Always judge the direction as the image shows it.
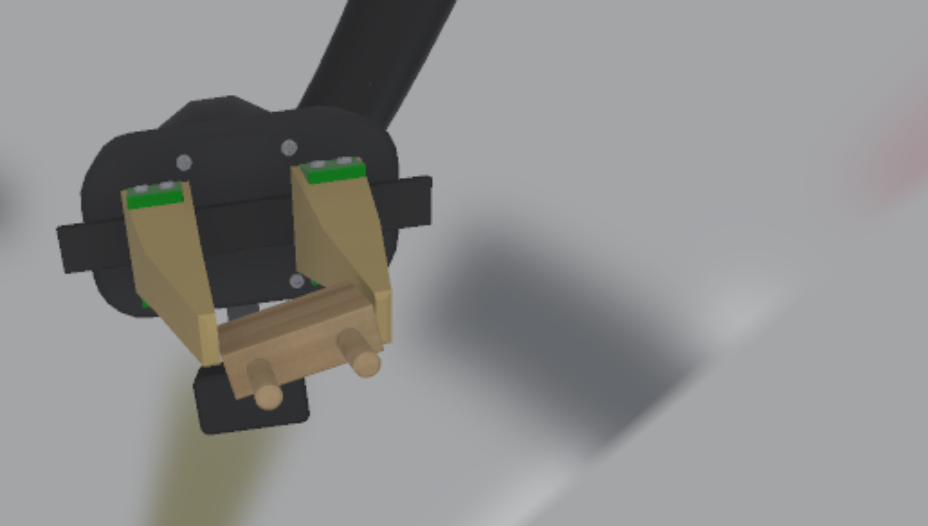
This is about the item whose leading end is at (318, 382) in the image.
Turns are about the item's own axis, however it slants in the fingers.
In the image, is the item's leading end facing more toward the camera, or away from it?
toward

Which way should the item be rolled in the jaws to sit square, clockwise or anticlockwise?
clockwise
